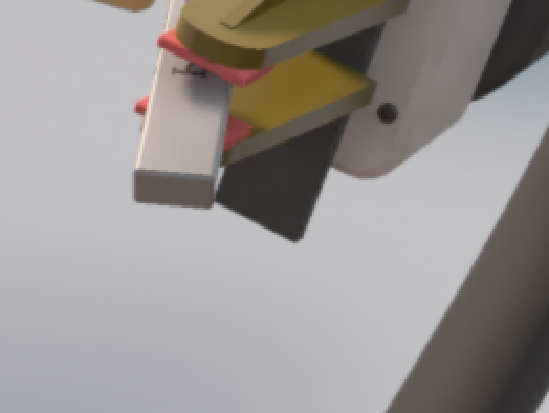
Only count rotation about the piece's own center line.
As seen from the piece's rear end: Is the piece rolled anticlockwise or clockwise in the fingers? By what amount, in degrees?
Clockwise, 16°

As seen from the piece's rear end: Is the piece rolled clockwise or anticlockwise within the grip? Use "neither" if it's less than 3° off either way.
Clockwise

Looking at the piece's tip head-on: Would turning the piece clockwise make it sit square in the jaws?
Yes
